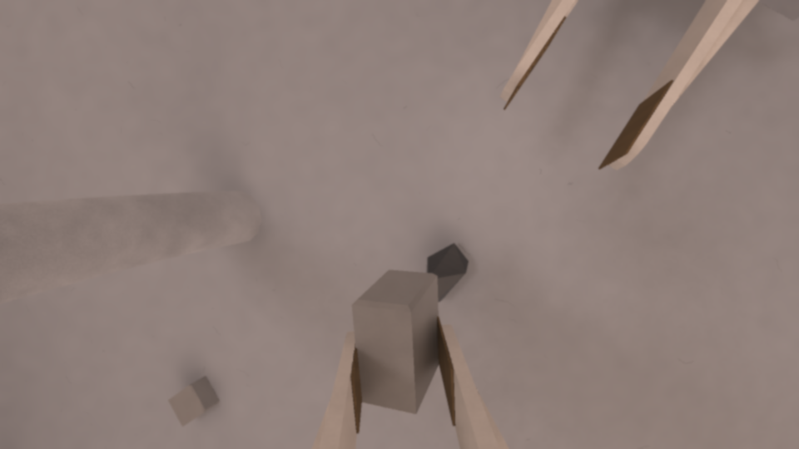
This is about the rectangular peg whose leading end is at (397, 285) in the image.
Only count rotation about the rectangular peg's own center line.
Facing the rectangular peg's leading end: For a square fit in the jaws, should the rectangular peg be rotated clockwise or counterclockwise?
Counterclockwise

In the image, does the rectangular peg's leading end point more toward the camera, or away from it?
Toward
